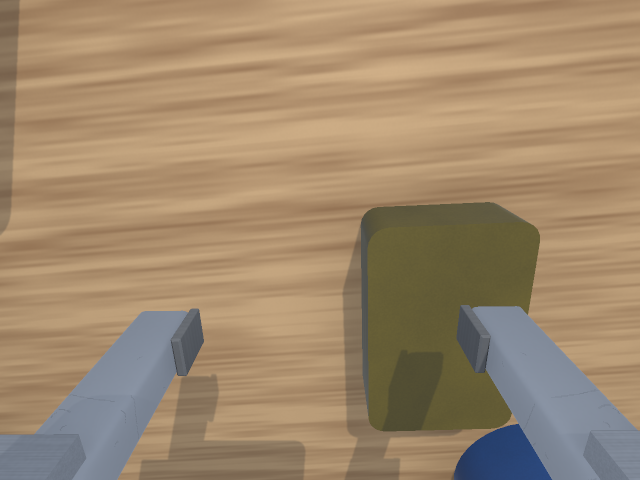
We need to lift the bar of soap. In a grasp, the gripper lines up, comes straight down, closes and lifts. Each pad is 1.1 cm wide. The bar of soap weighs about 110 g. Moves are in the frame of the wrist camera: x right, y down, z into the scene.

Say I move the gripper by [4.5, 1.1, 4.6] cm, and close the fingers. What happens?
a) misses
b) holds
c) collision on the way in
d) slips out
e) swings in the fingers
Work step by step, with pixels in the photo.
Open fingertips: [348, 325] and [526, 322]
Their height above the table: 1.6 cm
Way in: clear.
The fingers overlap it by 1.0 cm from their tips.
Width at the pads: 5.7 cm
Once gripped, the pads press on it head-on.
Weight: about 110 g
Center of mass: [436, 319], 0.1 cm horizontally from the middle of where it's gripped
The pads can hold that.
Answer: b

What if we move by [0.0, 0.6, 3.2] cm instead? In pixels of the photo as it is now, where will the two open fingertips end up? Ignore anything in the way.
[229, 320] and [425, 317]

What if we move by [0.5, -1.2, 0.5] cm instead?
[224, 279] and [468, 276]

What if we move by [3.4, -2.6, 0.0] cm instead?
[324, 232] and [581, 227]

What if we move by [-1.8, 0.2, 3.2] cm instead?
[181, 309] and [376, 306]

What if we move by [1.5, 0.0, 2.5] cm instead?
[269, 308] and [476, 305]

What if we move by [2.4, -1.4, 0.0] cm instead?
[288, 274] and [545, 270]

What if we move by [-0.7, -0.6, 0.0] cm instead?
[176, 301] and [431, 298]

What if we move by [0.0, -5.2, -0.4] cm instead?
[197, 134] and [463, 128]
